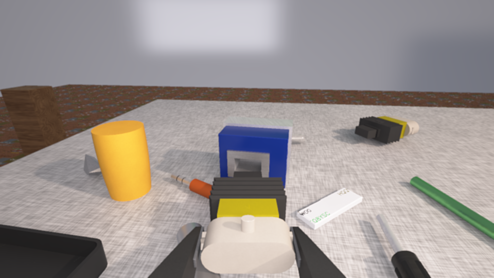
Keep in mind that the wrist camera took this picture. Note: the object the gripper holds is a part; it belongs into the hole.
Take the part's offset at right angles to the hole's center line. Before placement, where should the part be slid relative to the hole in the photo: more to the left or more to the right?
It should be slid more to the left.

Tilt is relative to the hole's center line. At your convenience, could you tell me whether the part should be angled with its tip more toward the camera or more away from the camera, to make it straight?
Toward

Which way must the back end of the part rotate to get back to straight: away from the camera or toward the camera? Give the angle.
Away from the camera, 5°

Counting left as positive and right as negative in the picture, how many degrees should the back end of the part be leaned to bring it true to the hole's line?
10°

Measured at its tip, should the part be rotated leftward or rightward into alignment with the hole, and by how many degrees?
Rightward, 10°

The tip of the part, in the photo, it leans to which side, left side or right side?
left
